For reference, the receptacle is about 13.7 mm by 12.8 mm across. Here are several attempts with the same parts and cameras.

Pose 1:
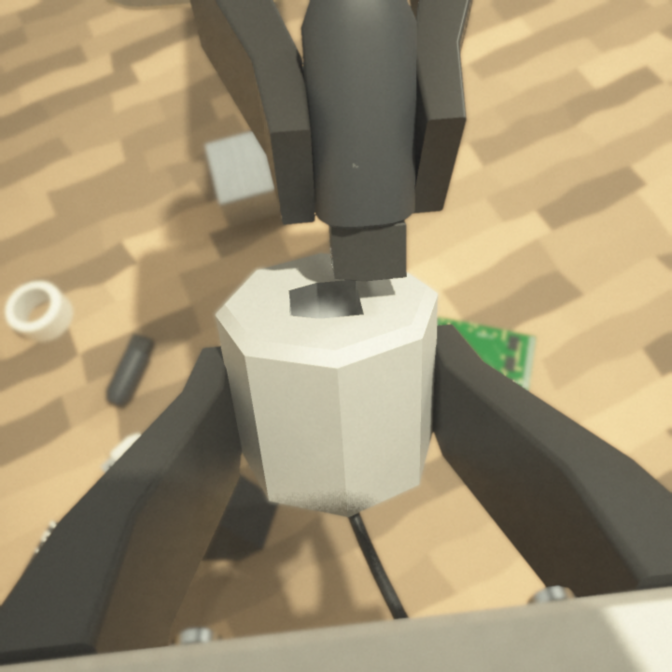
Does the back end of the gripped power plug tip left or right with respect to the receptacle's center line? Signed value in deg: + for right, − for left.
0
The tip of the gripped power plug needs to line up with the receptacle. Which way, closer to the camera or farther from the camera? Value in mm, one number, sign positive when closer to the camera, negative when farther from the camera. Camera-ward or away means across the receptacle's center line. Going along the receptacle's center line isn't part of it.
2.0
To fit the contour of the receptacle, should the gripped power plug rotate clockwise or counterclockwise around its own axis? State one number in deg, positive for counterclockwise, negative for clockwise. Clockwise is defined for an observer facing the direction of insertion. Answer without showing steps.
0
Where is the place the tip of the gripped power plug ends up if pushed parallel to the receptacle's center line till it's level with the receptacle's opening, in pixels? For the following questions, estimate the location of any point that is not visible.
[367, 291]
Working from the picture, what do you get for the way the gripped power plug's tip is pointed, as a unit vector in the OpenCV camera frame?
[0.06, 0.85, 0.53]

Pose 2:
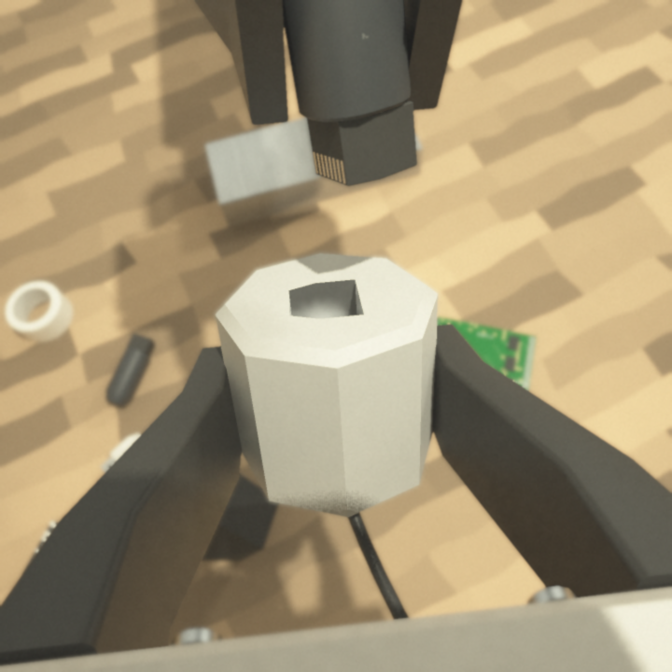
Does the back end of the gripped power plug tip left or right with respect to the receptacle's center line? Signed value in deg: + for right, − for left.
-5
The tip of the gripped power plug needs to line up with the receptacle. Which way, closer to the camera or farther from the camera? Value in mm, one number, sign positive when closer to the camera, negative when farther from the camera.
0.4
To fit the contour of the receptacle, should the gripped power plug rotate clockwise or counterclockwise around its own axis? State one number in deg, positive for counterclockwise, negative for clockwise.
-29
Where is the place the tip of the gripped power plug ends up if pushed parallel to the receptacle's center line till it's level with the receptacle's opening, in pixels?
[366, 295]
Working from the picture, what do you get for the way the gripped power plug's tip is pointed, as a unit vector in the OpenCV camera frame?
[0.14, 0.83, 0.54]

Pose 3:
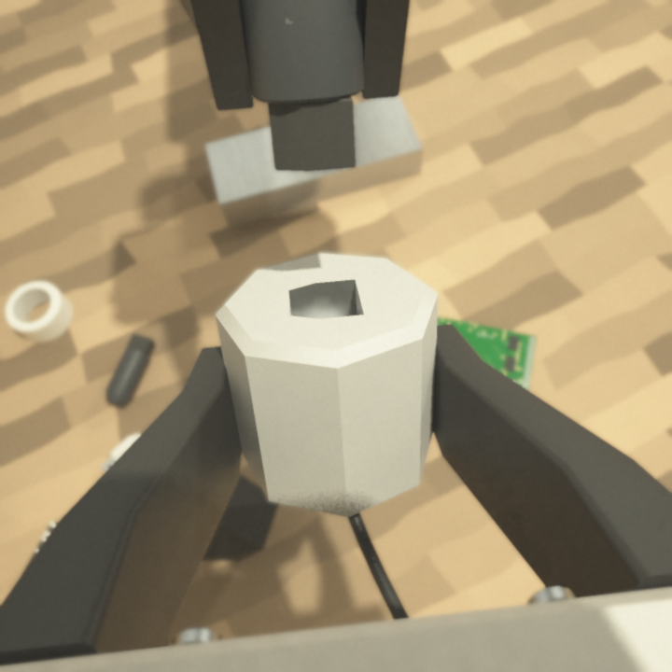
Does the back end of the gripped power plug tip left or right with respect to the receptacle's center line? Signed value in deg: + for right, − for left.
0
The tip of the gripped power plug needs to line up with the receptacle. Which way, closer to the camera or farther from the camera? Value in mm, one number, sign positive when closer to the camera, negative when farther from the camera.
0.0
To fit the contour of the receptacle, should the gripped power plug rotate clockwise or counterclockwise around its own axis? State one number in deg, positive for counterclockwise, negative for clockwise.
0
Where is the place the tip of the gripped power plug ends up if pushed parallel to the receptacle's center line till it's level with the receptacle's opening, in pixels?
[324, 299]
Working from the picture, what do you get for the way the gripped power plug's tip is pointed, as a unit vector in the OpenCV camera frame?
[0.06, 0.85, 0.53]

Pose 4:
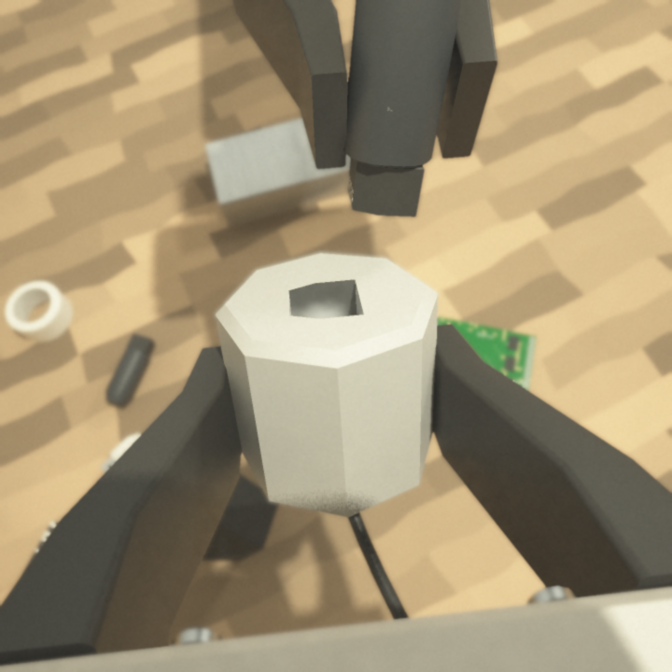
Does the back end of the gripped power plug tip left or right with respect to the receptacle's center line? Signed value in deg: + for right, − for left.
8
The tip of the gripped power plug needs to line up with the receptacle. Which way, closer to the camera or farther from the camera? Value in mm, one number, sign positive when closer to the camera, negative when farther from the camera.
18.9
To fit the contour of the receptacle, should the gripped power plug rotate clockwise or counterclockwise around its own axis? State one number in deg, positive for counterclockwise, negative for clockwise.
0
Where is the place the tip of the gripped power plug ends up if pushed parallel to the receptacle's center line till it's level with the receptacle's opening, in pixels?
[380, 252]
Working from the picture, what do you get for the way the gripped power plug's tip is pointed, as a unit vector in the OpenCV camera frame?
[-0.08, 0.79, 0.61]
